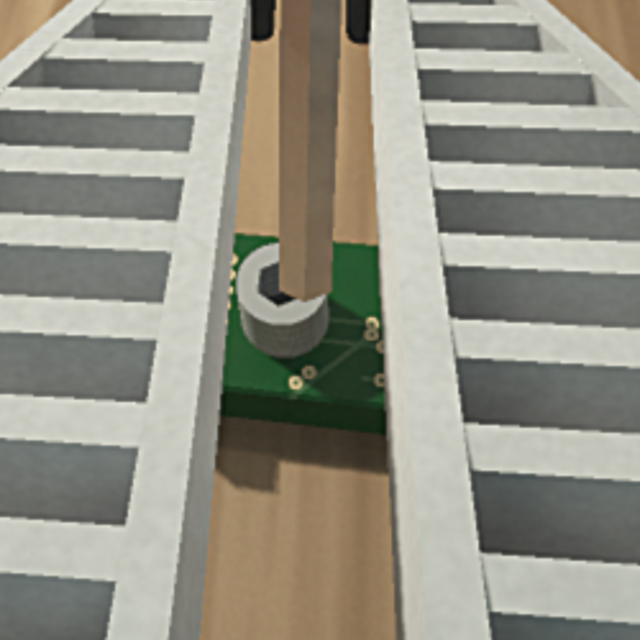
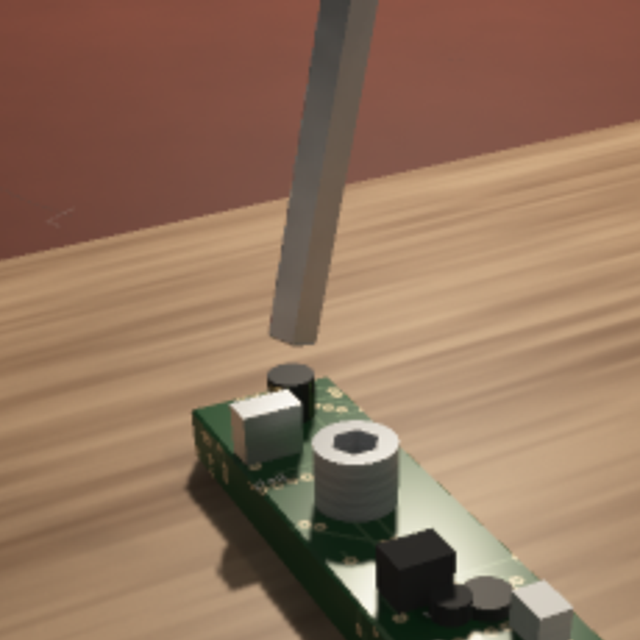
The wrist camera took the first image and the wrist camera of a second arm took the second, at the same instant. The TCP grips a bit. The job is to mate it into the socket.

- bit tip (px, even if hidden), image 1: (304, 282)
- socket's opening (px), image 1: (281, 282)
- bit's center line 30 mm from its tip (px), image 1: (309, 82)
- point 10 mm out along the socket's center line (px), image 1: (277, 243)
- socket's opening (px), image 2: (355, 442)
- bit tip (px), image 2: (292, 336)
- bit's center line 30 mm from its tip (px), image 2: (335, 80)
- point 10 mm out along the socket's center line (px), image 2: (354, 377)
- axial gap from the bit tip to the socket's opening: 20.5 mm
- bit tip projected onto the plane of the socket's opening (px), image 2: (299, 478)
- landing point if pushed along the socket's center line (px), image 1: (311, 363)
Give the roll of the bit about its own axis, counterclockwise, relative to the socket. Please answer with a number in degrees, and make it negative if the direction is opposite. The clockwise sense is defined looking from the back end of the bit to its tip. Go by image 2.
5
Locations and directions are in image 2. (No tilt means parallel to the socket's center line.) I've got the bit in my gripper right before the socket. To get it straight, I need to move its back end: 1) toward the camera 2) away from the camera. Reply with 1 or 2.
1
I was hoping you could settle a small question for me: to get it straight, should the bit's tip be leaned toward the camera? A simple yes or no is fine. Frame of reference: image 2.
No
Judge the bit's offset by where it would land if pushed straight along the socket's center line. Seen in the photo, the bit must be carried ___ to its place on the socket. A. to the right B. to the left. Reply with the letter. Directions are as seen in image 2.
A
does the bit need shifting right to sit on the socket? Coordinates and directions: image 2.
yes
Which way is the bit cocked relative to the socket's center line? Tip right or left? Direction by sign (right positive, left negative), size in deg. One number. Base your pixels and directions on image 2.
-12
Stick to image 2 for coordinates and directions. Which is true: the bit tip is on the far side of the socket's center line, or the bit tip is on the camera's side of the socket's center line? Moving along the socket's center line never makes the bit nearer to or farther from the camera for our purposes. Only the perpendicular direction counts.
camera's side
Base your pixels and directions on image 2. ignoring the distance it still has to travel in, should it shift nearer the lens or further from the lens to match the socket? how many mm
further from the lens, 9.5 mm
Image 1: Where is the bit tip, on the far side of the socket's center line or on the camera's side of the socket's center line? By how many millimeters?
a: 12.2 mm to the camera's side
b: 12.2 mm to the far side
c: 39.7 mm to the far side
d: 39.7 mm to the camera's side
a
